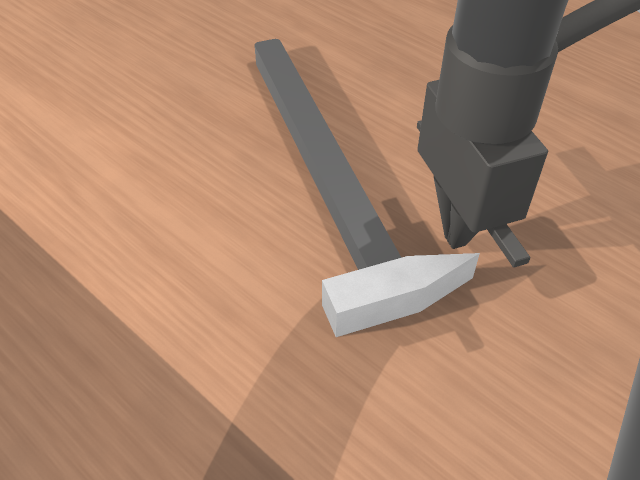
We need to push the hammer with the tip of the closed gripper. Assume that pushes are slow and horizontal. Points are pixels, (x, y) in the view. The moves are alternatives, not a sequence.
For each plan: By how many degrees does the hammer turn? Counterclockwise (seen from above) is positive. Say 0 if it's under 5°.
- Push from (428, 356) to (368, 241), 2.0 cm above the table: 0
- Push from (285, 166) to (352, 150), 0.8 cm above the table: -19
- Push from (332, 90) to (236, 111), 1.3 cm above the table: 19
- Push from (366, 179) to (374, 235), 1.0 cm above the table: 13
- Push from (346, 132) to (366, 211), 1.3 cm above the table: 9
